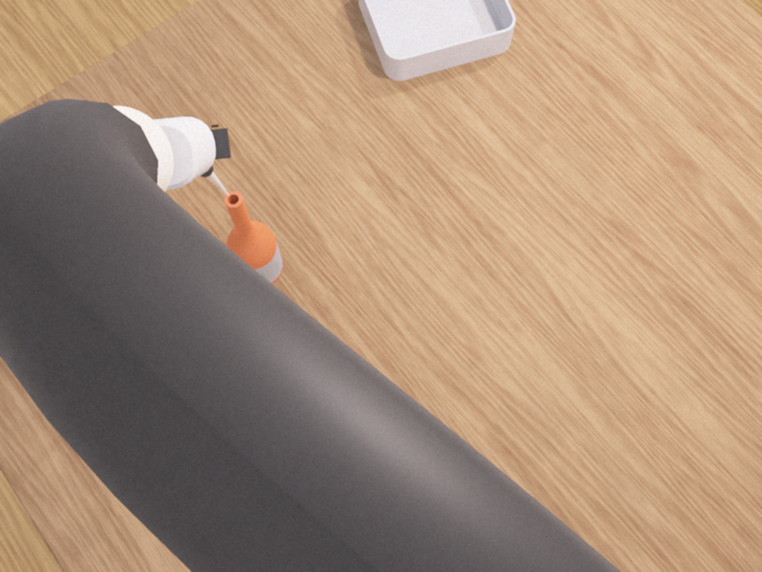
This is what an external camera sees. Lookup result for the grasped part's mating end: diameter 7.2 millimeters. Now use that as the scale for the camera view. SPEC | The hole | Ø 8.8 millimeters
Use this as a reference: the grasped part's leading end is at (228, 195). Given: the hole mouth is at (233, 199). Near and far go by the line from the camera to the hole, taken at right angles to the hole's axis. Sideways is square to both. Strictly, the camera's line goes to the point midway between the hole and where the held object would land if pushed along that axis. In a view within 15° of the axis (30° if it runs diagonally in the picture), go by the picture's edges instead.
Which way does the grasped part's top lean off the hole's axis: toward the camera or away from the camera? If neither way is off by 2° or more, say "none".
toward

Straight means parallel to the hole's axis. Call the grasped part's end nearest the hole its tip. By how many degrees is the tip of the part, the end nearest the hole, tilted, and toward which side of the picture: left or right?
9° to the right

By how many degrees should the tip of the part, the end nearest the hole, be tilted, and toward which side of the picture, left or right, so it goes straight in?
9° to the left

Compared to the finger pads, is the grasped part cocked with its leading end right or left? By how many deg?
right, 8°

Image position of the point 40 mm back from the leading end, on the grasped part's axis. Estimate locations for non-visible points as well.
(211, 176)

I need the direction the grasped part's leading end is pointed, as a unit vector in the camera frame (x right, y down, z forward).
[0.13, 0.25, 0.96]

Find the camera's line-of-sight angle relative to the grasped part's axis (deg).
28°

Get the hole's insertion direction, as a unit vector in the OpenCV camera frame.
[0.00, 0.35, 0.94]

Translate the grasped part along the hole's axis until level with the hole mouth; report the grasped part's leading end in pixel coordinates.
(229, 199)
